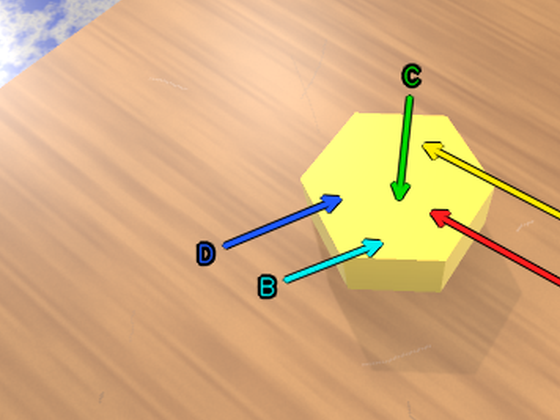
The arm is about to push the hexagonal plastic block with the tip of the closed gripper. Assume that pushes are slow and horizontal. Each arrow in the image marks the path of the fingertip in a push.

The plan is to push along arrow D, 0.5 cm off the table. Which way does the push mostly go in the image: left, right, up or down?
right

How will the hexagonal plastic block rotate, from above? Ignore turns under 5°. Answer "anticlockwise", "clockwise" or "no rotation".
clockwise
